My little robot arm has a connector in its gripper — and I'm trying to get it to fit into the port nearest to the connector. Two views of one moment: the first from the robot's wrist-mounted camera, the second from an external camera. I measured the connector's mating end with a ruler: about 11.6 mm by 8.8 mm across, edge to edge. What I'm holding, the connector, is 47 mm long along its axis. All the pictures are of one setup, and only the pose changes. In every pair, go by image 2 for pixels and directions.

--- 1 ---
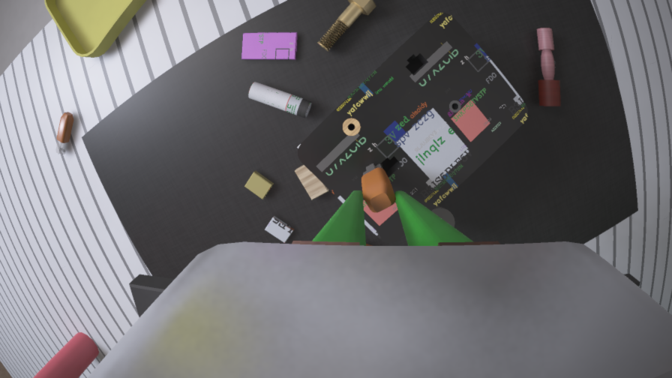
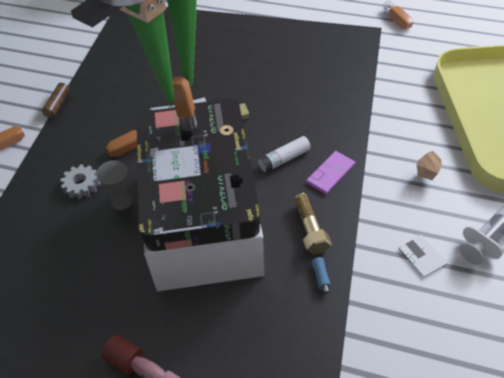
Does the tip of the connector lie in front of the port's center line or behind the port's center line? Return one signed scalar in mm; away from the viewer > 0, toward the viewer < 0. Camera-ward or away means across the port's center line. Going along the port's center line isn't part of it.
9.2
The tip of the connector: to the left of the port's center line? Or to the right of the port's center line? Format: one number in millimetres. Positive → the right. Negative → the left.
5.1
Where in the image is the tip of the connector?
[189, 125]
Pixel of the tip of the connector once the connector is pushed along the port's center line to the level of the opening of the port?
[189, 126]
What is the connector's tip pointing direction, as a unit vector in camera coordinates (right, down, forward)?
[0.11, 0.64, 0.76]

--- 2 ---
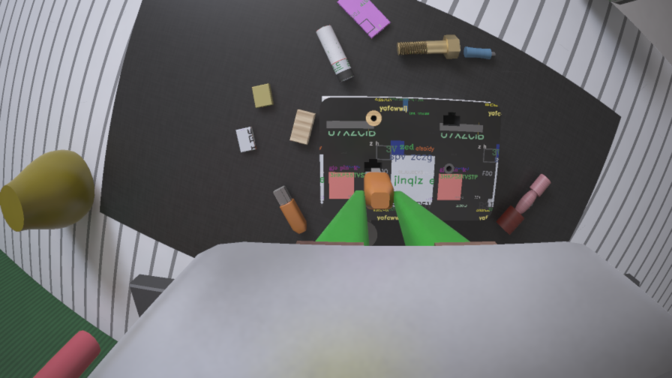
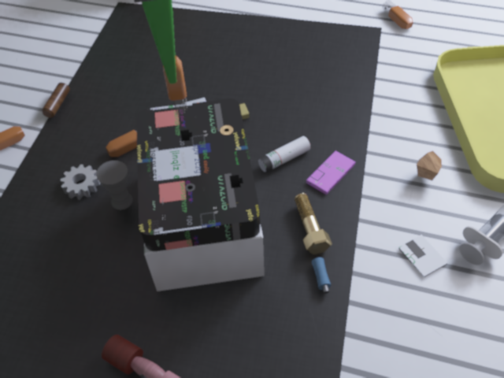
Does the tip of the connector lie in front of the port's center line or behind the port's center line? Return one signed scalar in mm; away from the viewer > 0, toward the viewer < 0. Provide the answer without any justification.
0.0
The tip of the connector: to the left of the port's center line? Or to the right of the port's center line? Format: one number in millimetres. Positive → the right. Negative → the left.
0.0
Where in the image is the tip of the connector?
[180, 108]
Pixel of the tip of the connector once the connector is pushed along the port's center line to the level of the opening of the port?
[185, 135]
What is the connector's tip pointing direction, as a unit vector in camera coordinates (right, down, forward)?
[0.04, 0.62, 0.78]

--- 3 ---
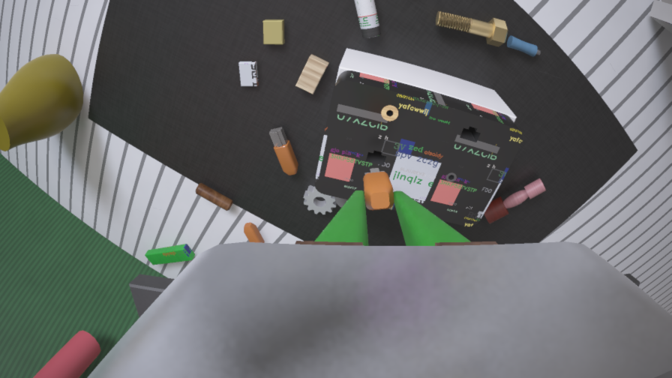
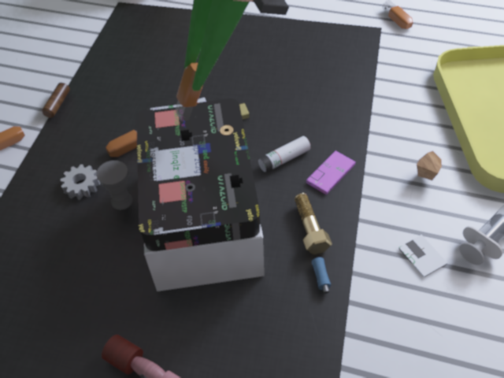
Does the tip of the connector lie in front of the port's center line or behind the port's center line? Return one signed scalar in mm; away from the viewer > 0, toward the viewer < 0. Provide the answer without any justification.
0.2
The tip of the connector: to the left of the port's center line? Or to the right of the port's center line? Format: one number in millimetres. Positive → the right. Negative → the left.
0.1
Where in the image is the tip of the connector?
[181, 115]
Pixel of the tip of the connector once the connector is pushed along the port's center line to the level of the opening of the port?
[185, 135]
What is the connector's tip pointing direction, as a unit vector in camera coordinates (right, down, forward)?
[-0.32, 0.65, 0.69]

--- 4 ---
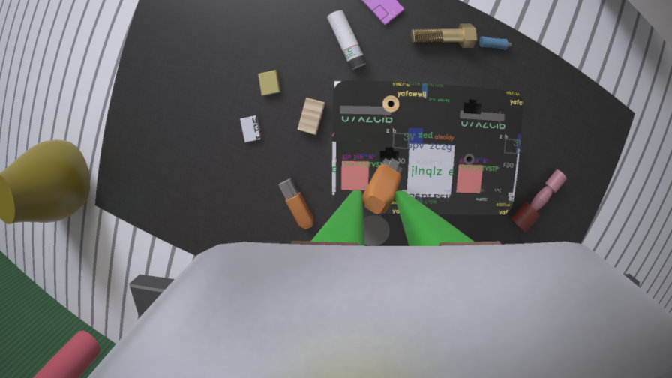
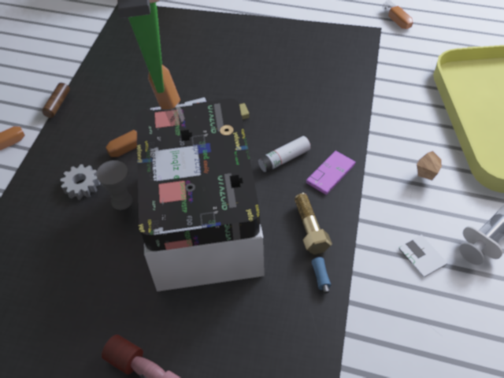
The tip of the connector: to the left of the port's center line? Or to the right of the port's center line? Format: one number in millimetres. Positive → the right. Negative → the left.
-3.8
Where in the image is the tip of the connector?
[177, 120]
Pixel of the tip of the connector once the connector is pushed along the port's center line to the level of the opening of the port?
[180, 135]
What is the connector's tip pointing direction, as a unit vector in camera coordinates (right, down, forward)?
[0.26, 0.75, 0.60]

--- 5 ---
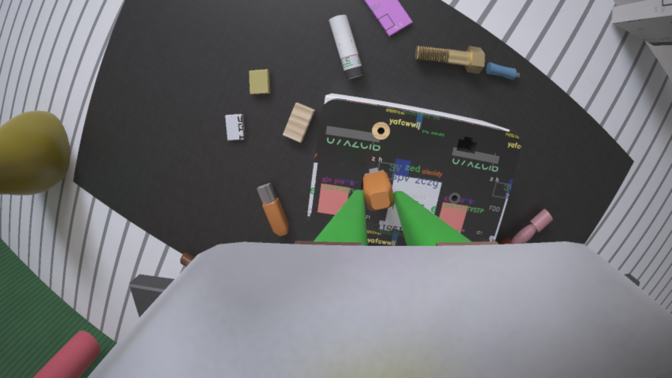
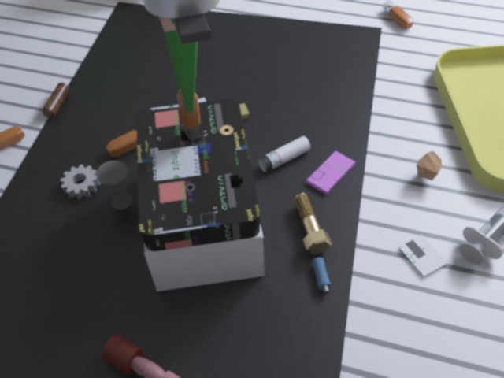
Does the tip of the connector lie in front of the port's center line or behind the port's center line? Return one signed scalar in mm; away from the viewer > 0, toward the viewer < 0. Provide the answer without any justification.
-1.5
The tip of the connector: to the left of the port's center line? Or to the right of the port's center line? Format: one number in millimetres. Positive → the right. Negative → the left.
5.4
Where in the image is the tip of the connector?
[191, 135]
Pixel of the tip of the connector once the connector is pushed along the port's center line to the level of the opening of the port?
[191, 135]
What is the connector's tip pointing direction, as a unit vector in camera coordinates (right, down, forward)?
[0.00, 0.63, 0.78]

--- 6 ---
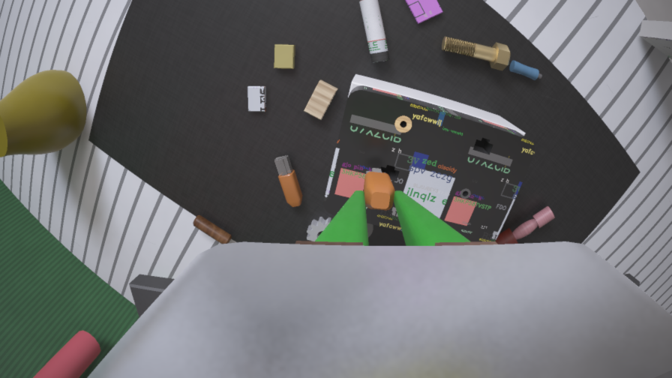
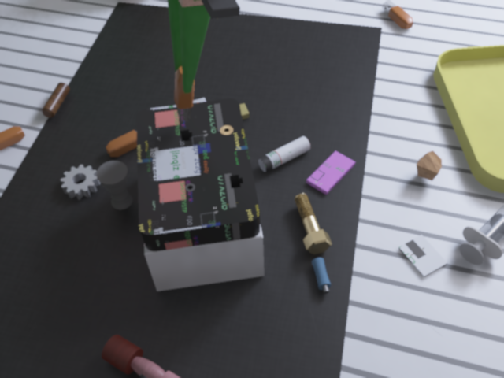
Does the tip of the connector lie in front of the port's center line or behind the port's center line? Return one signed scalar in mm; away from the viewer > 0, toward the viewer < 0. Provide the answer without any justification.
9.0
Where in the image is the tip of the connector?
[182, 117]
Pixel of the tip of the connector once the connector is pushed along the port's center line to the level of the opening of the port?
[184, 127]
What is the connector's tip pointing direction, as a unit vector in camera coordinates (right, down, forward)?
[-0.13, 0.63, 0.77]
